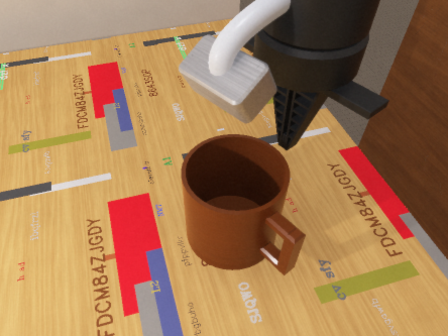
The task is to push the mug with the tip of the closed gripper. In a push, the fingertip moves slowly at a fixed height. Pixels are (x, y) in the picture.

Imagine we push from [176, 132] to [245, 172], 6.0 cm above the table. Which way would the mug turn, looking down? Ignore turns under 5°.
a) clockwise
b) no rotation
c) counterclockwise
a
